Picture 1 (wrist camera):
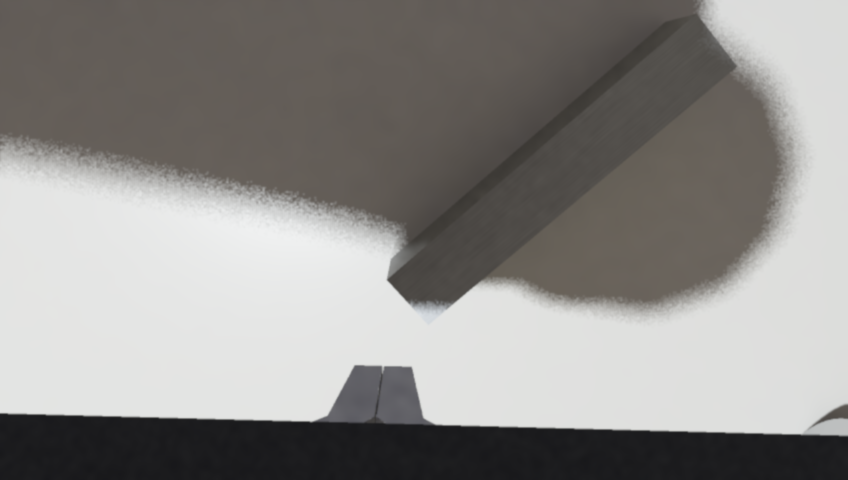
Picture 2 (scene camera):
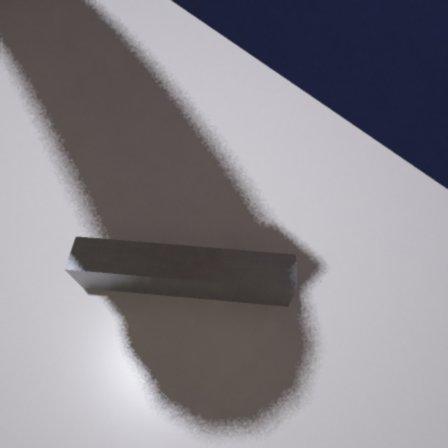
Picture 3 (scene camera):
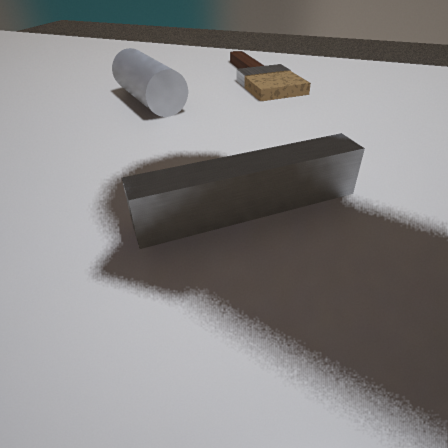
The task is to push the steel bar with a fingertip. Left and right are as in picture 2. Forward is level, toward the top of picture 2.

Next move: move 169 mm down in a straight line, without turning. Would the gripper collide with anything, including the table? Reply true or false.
true
